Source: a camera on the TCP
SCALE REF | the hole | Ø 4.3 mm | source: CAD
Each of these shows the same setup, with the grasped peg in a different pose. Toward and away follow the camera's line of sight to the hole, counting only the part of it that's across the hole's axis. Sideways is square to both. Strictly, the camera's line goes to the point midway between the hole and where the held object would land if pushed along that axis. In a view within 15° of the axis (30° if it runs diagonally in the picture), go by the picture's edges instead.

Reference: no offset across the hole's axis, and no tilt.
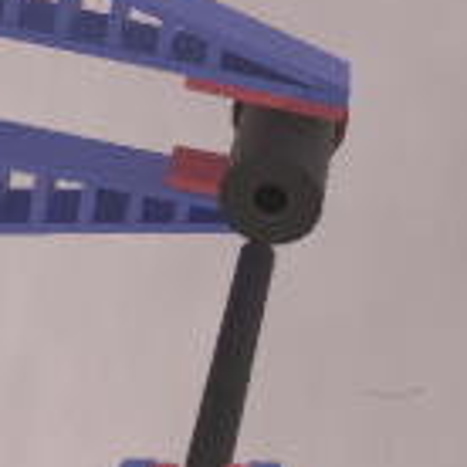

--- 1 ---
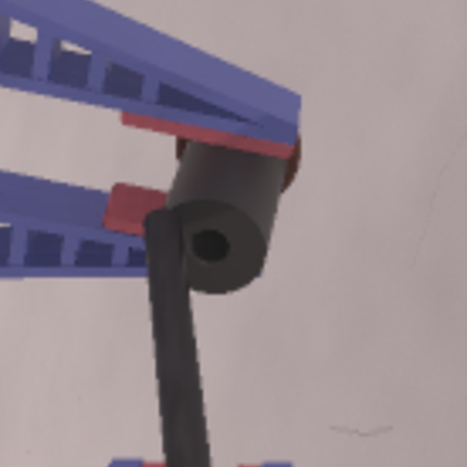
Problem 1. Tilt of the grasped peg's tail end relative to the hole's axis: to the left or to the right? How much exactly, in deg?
right, 17°
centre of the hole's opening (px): (209, 247)

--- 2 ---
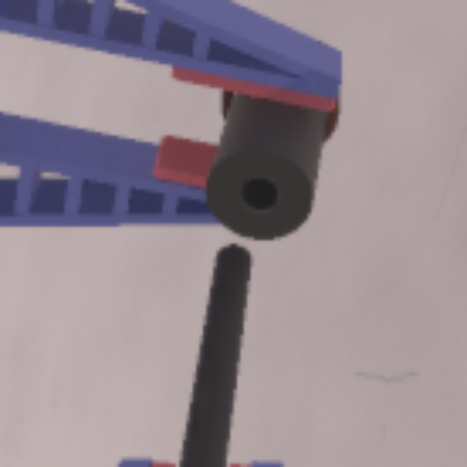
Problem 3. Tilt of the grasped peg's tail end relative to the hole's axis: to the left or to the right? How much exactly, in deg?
right, 3°
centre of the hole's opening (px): (259, 196)

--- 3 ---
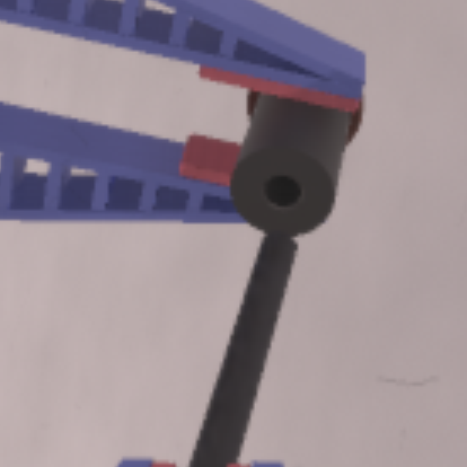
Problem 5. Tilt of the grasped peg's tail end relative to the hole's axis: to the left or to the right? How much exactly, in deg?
left, 2°
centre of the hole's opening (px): (282, 192)

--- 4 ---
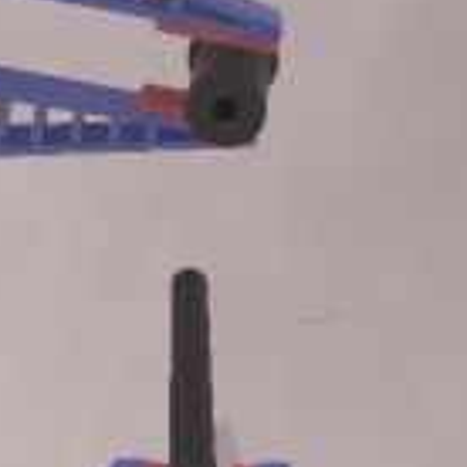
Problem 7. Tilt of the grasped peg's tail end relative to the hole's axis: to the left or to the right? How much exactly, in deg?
right, 5°
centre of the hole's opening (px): (225, 111)

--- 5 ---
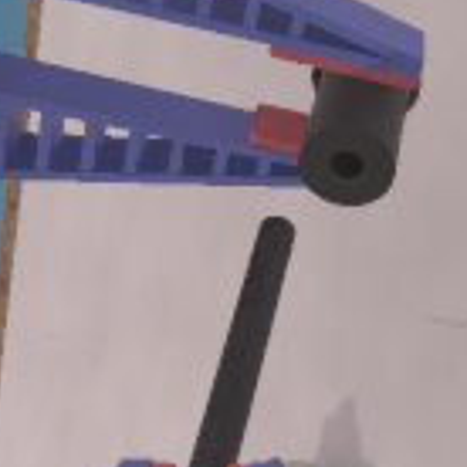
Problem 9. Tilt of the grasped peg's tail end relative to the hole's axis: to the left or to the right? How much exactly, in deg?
0°
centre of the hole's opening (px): (346, 167)

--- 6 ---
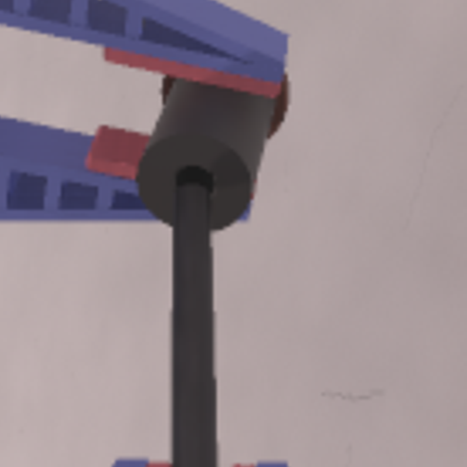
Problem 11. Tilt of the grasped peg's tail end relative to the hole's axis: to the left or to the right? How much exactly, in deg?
right, 14°
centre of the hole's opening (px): (194, 184)

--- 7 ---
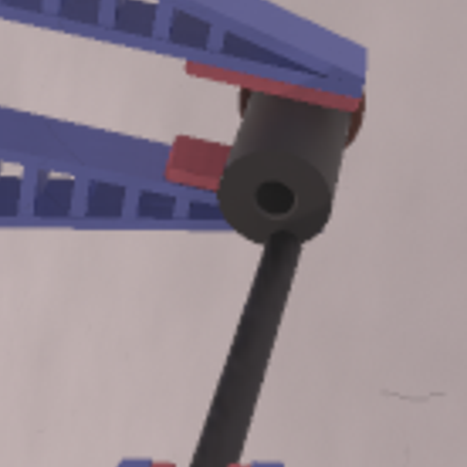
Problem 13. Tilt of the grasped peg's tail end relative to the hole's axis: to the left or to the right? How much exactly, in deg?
left, 2°
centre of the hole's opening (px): (274, 200)
